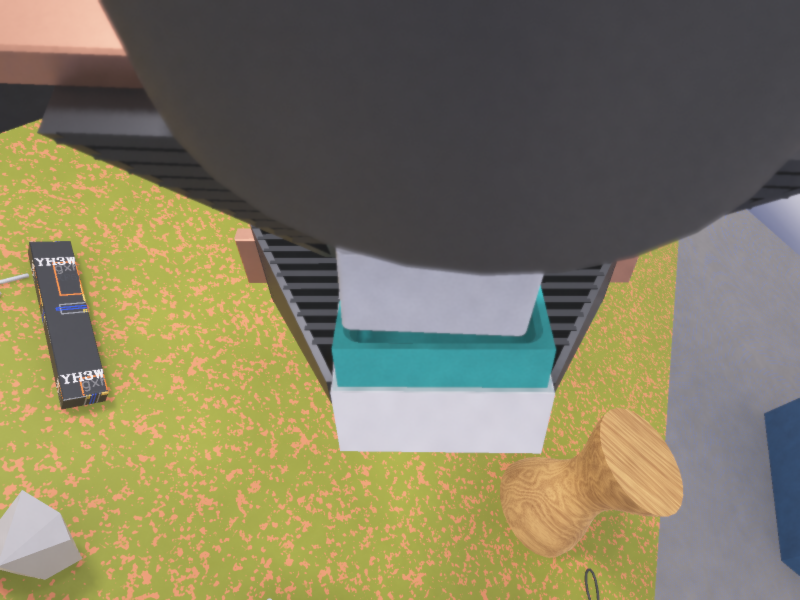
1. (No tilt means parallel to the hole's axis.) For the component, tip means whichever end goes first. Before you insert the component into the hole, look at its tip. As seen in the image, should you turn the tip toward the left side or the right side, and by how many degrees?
The right side, 3 degrees

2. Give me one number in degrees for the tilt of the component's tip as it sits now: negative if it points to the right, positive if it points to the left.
+3°

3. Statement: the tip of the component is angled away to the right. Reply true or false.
false

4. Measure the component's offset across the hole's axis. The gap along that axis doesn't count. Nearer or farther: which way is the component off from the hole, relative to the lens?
Nearer

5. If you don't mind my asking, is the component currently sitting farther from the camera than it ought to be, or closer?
closer

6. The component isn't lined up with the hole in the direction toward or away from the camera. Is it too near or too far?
Too near

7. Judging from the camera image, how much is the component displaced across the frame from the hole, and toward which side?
1.7 mm toward the left

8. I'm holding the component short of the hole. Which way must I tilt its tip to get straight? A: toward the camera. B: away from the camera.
A

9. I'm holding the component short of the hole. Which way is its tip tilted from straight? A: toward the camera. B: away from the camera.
B
